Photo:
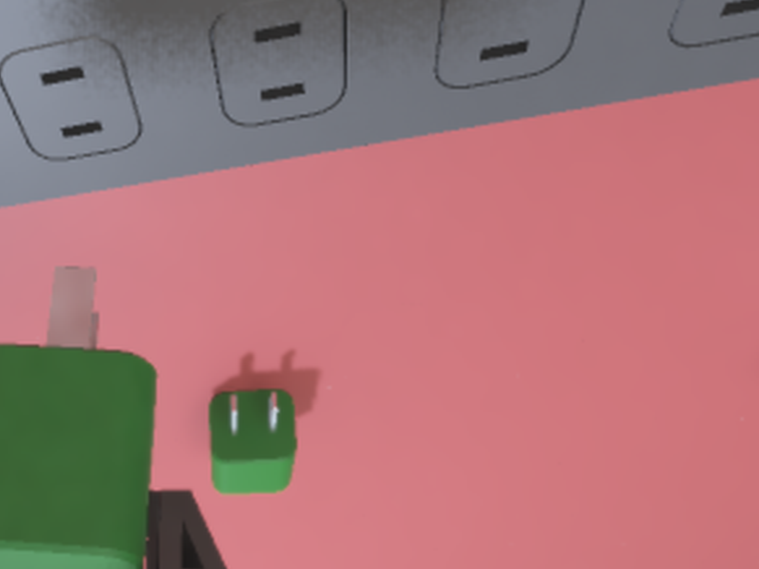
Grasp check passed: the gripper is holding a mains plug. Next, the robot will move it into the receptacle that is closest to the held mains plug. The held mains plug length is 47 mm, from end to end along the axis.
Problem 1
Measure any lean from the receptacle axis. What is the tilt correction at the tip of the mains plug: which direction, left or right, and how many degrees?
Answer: Left, 5°
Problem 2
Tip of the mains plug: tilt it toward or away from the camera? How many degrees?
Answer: Away, 2°
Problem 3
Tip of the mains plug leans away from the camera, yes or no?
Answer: No
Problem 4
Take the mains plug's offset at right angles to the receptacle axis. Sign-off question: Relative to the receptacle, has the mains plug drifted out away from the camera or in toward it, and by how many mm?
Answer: In toward the camera, 2 mm
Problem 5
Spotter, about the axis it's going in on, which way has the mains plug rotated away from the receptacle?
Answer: Clockwise
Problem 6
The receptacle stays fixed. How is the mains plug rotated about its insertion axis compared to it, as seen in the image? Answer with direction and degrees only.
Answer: clockwise 12 degrees
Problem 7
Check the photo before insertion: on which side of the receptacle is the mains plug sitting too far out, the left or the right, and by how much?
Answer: The right, 1 mm
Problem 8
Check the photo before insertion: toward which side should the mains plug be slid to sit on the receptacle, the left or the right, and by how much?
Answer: The left, 1 mm
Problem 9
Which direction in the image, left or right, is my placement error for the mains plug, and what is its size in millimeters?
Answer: Right, 1 mm
